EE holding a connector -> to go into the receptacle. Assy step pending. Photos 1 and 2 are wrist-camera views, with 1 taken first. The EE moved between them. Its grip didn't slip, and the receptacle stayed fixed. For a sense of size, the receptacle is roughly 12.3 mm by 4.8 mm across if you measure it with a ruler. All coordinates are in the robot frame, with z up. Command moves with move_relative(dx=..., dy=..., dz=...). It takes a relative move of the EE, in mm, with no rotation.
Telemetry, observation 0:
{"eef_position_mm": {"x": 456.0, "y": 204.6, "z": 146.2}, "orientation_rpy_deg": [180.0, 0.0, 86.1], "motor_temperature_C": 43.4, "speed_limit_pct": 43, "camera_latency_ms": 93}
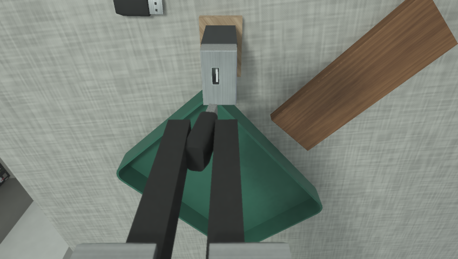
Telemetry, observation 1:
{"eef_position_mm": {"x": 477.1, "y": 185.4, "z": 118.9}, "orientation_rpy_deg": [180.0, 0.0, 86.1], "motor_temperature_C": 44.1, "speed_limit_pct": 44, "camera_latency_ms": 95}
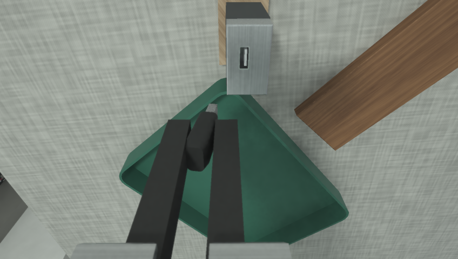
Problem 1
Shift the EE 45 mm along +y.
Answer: move_relative(dx=0.0, dy=45.0, dz=0.0)

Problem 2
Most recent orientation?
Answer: [180.0, 0.0, 86.1]
